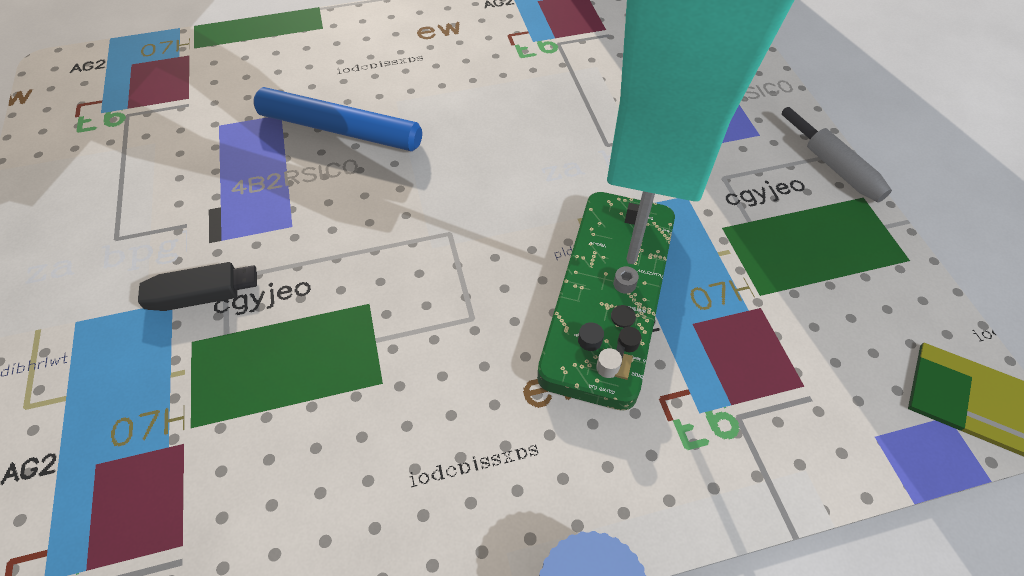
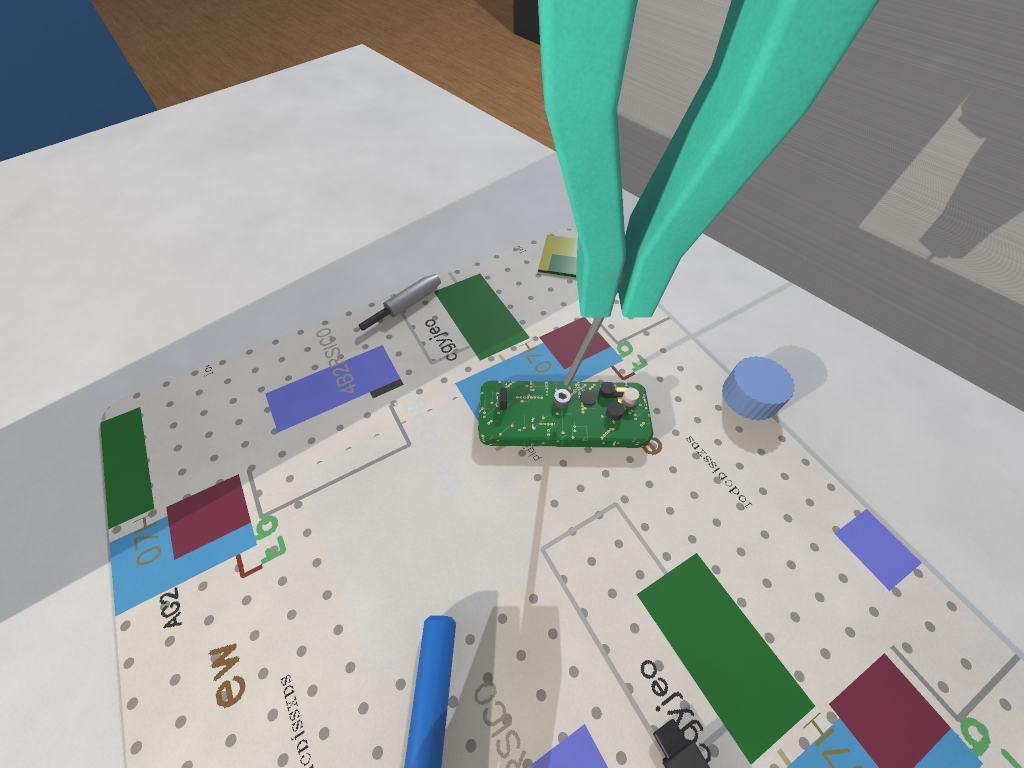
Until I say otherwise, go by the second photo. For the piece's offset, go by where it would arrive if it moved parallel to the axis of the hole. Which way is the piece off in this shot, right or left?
It's off to the right.
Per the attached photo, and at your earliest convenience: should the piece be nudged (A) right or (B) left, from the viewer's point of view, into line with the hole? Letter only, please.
B
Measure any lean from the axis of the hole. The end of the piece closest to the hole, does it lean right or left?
It leans left.
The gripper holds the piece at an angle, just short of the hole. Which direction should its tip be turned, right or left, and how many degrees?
Right, 9.7 degrees
